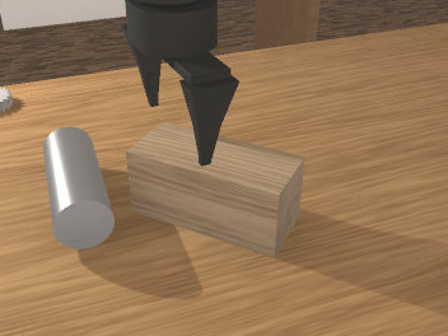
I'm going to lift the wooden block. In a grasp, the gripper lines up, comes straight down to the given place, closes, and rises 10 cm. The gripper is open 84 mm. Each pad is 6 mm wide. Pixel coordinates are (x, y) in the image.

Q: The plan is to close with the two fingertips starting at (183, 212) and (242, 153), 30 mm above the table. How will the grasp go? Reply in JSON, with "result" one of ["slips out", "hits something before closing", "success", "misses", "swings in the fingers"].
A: {"result": "success"}
